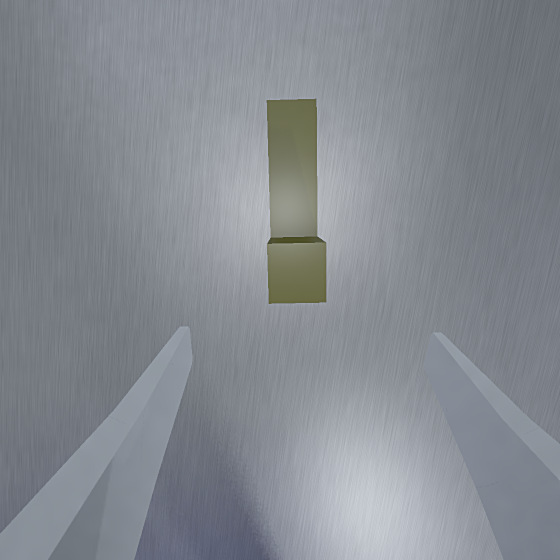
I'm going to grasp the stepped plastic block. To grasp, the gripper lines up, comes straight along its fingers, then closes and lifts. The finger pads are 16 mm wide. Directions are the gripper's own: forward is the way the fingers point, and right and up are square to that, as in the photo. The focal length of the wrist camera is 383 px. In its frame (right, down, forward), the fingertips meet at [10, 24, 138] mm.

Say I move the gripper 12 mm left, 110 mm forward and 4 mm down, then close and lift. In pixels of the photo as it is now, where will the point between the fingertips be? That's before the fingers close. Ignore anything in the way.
[279, 248]

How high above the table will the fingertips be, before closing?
48 mm

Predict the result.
It's held firmly, and lifts cleanly.

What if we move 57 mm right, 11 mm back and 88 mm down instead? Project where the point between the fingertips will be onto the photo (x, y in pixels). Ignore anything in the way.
[433, 535]

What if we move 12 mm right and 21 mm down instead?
[338, 392]
